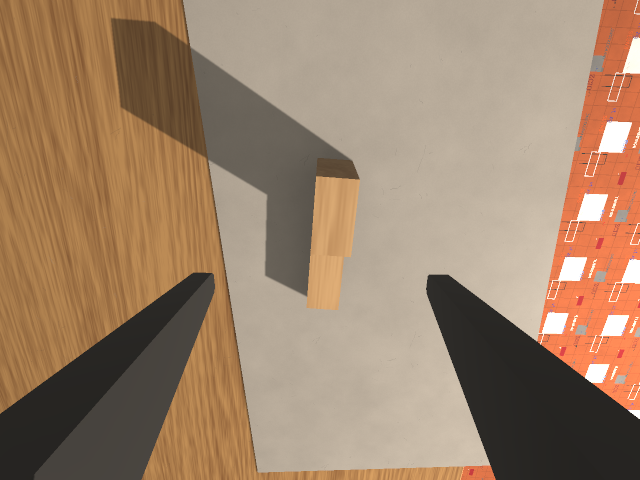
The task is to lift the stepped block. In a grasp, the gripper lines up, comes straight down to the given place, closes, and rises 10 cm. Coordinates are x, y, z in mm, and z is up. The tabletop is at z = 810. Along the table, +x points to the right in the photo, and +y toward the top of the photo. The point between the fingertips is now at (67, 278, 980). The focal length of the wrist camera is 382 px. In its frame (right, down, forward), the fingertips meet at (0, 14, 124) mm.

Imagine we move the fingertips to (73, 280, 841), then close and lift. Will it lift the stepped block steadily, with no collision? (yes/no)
yes

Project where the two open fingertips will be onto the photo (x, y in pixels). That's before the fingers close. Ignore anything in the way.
(278, 179) and (383, 180)

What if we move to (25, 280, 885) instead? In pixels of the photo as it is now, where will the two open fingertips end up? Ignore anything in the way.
(182, 198) and (307, 199)

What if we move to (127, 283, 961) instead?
(391, 246) and (580, 248)

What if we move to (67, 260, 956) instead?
(234, 293) and (407, 294)

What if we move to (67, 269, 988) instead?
(210, 319) and (430, 321)

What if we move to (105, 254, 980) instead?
(330, 342) and (528, 344)

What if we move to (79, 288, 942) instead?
(264, 216) and (434, 217)

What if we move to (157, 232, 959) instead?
(452, 357) and (617, 358)

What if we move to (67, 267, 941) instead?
(240, 262) and (401, 263)
